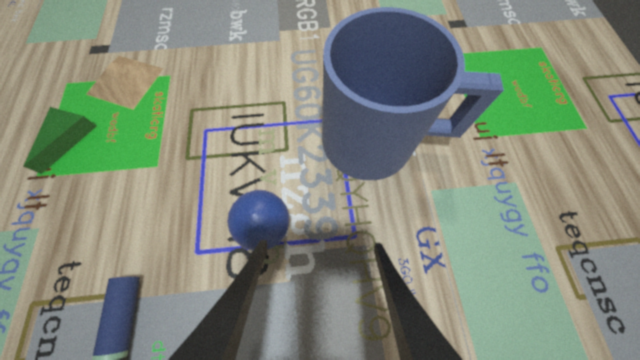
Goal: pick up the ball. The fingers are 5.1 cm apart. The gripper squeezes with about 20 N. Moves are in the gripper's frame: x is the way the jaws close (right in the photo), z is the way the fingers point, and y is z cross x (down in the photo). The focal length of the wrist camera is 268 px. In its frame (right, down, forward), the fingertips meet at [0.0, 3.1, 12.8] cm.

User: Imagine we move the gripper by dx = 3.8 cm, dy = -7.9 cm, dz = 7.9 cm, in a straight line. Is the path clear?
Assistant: No.

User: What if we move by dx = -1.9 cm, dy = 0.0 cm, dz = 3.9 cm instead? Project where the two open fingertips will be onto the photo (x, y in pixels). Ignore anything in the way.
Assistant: [249, 204] and [332, 206]

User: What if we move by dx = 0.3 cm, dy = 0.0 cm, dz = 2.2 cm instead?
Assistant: [281, 219] and [373, 222]

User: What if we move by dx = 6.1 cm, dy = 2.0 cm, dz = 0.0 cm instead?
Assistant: [390, 280] and [492, 282]
